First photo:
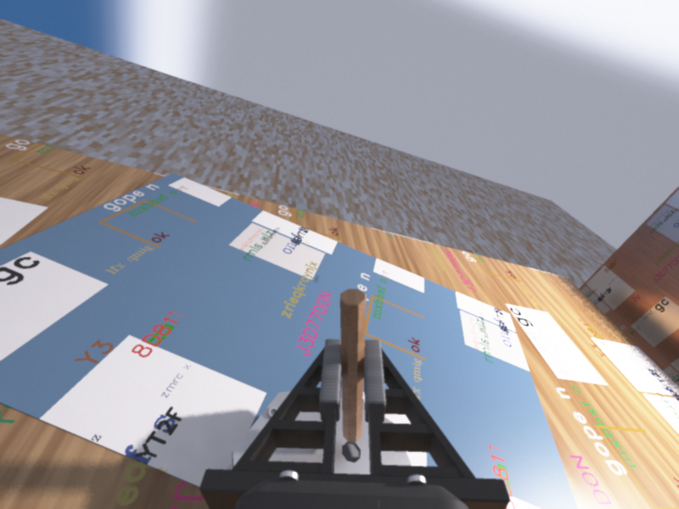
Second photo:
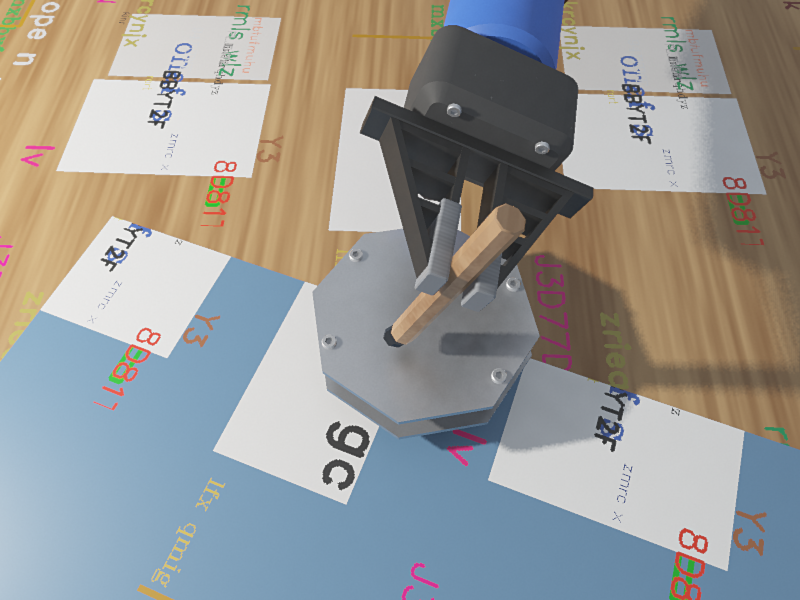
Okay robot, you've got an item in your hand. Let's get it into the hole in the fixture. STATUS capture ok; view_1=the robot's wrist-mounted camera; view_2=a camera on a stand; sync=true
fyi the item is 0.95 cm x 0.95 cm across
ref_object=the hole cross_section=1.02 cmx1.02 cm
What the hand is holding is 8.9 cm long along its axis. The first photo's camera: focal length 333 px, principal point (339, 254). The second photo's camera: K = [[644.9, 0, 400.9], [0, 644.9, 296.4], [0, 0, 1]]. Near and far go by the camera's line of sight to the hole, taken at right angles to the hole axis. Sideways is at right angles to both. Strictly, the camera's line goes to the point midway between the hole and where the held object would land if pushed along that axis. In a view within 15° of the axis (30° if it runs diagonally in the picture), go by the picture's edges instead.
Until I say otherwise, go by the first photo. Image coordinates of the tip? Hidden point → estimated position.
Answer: (352, 433)

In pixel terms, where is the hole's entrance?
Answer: (351, 451)

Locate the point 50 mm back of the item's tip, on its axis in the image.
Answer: (352, 367)

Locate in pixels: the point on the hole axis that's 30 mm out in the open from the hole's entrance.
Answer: (373, 421)

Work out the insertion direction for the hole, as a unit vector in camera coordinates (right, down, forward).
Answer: [-0.33, 0.78, 0.53]

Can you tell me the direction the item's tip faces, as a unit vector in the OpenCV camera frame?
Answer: [0.02, 0.85, 0.53]

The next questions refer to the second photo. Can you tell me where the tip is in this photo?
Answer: (402, 332)

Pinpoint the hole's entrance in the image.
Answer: (396, 335)

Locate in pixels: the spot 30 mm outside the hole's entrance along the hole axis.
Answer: (395, 299)

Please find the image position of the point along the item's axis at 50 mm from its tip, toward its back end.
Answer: (453, 279)

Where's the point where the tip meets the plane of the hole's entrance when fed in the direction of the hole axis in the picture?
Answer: (402, 344)

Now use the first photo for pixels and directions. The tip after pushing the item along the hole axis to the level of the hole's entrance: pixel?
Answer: (345, 443)

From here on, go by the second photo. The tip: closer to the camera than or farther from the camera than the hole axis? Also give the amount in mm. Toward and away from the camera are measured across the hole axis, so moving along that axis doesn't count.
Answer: closer, 4.1 mm

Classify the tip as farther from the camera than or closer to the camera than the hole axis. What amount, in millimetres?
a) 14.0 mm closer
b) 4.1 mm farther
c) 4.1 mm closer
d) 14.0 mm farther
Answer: c

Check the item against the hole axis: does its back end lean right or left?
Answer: right

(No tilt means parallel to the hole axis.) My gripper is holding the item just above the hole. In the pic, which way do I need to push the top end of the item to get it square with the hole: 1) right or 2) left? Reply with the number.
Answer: 2

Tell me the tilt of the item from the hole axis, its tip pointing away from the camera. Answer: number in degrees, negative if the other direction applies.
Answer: 5

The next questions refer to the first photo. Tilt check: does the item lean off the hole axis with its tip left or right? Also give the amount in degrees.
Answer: right, 17°

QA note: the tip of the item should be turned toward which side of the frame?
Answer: Left
